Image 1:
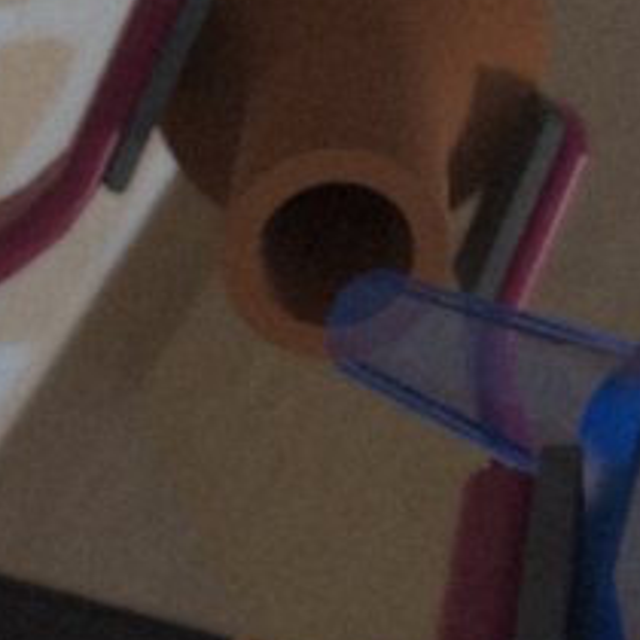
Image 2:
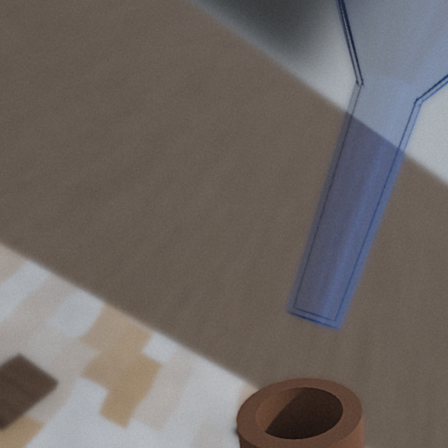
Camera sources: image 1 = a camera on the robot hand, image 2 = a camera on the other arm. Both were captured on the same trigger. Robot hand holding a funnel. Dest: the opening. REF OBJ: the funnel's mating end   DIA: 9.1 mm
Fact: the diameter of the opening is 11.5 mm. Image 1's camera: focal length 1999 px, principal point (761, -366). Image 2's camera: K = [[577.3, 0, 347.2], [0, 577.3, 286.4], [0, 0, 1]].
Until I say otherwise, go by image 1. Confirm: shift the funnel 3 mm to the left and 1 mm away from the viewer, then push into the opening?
No. Tilt the funnel's back end 28° to the left and 16° away from the viewer, pivoting on its tip. Then make that move, and guide it straight in.
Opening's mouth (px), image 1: (335, 255)
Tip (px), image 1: (375, 325)
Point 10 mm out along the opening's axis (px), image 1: (331, 324)
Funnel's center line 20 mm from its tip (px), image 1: (537, 393)
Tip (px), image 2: (312, 320)
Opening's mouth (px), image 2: (299, 411)
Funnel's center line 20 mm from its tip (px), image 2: (362, 170)
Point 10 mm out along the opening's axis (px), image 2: (293, 344)
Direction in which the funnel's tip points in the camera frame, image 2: [-0.32, 0.95, -0.03]
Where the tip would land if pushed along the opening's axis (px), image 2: (317, 401)
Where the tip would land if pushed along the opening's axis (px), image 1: (377, 240)
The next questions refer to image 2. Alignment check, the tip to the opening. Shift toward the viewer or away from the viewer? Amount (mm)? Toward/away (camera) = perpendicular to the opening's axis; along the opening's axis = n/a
Toward, 2 mm
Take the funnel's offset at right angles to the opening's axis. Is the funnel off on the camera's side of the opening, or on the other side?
the other side
